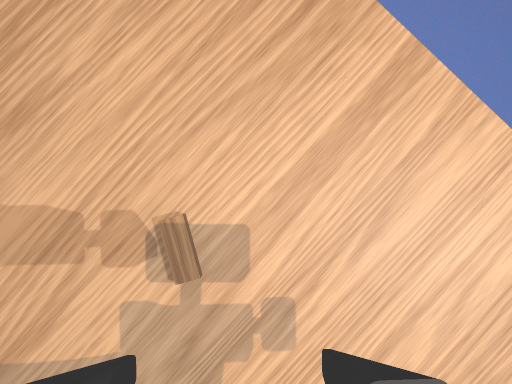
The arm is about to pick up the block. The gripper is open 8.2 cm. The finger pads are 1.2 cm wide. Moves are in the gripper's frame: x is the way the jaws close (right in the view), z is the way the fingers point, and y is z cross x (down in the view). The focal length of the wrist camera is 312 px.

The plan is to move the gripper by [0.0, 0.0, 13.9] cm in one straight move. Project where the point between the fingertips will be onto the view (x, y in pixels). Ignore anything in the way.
[239, 278]

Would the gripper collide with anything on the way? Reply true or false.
false

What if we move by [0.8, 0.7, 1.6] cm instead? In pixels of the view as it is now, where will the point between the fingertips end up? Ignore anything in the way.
[247, 360]

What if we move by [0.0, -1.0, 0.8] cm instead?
[230, 334]

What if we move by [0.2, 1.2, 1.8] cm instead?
[237, 370]

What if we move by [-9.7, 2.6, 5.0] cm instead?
[71, 367]

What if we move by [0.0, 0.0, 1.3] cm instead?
[231, 350]

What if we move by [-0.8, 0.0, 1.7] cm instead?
[215, 346]

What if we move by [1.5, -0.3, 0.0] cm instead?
[262, 356]

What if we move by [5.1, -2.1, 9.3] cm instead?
[305, 266]
